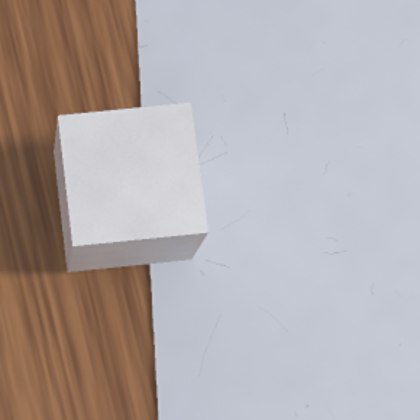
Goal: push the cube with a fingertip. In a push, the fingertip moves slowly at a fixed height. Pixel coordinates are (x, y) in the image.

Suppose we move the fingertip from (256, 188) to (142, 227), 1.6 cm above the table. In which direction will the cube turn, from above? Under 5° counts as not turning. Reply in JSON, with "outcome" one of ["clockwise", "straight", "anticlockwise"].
{"outcome": "clockwise"}
